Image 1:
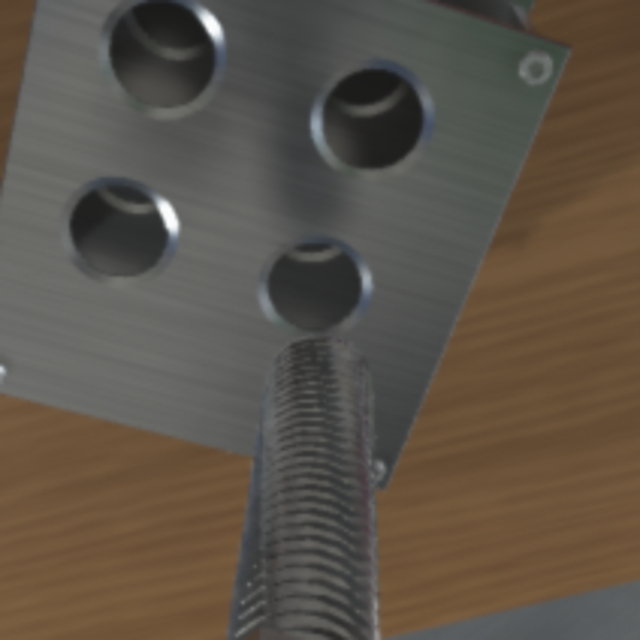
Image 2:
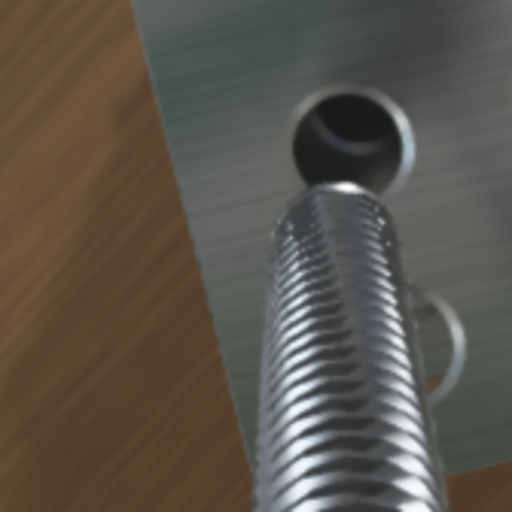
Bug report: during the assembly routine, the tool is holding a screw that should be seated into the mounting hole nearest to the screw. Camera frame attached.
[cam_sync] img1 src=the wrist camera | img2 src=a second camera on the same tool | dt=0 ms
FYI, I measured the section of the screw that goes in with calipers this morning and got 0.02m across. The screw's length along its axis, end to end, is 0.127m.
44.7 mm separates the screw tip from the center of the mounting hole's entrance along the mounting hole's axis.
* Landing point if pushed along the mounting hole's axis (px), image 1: (314, 279)
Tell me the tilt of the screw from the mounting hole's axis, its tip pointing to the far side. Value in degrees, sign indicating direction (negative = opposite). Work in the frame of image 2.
-3
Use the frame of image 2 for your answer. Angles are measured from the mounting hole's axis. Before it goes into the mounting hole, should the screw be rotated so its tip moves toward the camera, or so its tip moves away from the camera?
It should be rotated so its tip moves away from the camera.
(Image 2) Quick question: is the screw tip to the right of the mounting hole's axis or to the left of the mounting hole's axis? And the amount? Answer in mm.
Right, 1.6 mm
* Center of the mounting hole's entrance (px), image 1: (315, 288)
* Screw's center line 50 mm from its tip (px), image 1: (311, 510)
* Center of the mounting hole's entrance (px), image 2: (347, 149)
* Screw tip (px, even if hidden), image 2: (335, 243)
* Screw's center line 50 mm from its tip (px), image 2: (345, 425)
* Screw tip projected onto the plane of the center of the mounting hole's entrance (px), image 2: (354, 159)
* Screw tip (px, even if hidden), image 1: (319, 381)
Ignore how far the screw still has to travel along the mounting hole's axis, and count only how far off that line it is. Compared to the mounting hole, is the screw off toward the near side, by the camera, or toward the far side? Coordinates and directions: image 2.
Toward the far side, 1.5 mm.
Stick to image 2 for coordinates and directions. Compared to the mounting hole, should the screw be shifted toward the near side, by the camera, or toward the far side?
Toward the near side, 1.5 mm.
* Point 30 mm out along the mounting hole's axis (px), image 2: (335, 200)
